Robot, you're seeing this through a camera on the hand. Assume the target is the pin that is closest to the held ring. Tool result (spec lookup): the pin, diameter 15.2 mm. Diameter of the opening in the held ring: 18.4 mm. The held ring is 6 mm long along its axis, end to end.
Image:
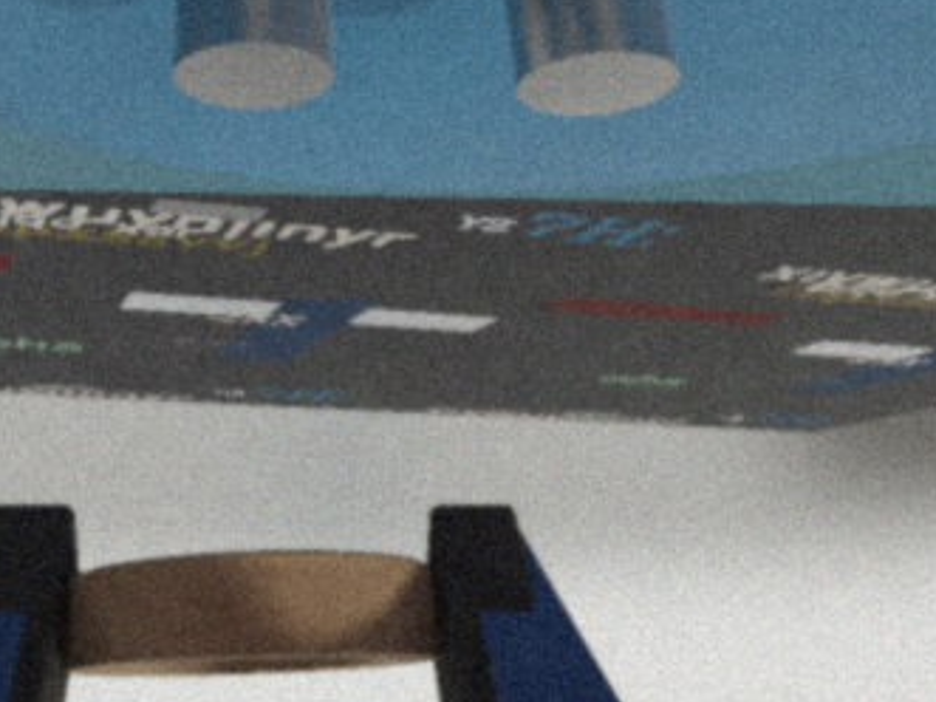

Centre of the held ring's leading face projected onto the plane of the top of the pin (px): (251, 92)
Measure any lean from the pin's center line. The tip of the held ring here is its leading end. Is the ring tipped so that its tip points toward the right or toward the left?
Its tip points toward the left.
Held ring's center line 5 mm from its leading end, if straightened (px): (251, 647)
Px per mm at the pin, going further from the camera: 4.3
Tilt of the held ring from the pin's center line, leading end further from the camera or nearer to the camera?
Further
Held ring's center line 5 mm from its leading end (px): (253, 647)
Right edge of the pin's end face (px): (333, 77)
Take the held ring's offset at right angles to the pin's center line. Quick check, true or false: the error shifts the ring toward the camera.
False
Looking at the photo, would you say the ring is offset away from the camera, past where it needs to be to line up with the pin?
Yes
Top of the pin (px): (253, 77)
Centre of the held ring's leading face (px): (251, 574)
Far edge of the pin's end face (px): (253, 108)
